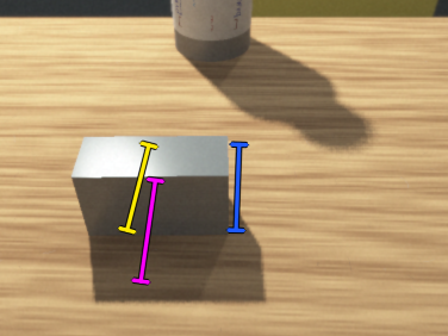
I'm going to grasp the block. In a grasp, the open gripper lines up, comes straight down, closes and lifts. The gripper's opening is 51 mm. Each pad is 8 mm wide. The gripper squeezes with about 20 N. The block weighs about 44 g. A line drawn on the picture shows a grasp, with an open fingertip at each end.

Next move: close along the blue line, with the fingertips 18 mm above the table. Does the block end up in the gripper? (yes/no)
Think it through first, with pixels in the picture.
Open fingertips: (236, 230) and (239, 144)
Way in: clear.
The fingers overlap it by 17 mm from their tips.
They only catch its edge, so the first finger pushes it aside.
Answer: no
